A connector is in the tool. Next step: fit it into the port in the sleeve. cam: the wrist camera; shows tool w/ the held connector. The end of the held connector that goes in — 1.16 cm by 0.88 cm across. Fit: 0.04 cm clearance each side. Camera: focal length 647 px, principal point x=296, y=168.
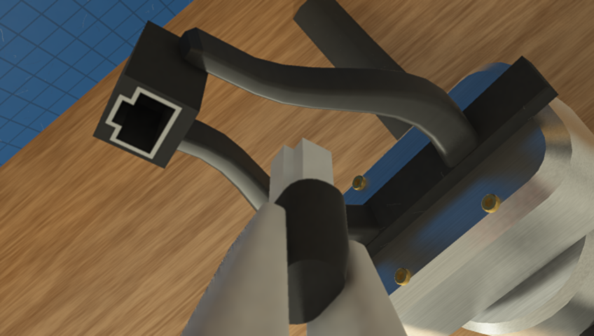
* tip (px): x=301, y=164
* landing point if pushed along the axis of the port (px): x=301, y=158
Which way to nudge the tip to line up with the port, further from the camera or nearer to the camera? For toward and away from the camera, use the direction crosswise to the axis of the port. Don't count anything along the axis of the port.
nearer
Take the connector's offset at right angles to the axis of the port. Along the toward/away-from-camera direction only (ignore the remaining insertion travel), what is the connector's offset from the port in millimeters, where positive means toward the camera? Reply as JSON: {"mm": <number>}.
{"mm": -2}
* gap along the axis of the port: 2 mm
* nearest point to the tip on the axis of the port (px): x=143, y=130
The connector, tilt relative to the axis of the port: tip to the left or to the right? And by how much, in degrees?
0 deg
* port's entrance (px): x=145, y=124
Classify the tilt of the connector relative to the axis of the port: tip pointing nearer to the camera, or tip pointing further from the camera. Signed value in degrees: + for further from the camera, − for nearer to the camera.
0
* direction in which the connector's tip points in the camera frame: [0.00, -0.60, 0.80]
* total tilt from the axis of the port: 0 deg
